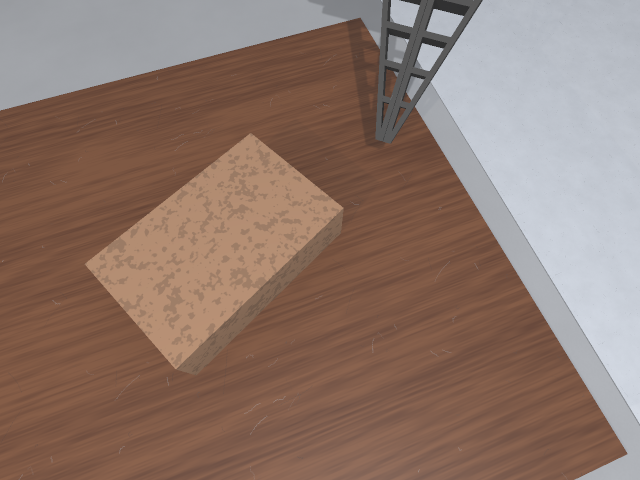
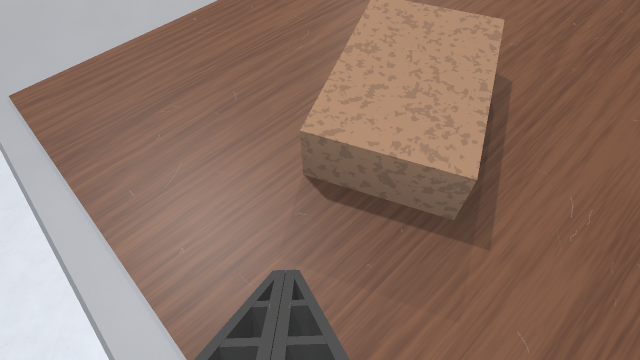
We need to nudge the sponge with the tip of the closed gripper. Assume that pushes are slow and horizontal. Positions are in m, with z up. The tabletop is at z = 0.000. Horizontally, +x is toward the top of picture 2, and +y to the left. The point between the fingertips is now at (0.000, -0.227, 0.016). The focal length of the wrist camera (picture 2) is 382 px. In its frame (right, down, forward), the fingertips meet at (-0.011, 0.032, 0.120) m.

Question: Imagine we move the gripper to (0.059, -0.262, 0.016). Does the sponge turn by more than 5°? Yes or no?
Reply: No

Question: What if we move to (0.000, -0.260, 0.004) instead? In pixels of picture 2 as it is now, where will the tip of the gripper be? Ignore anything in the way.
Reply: (385, 294)
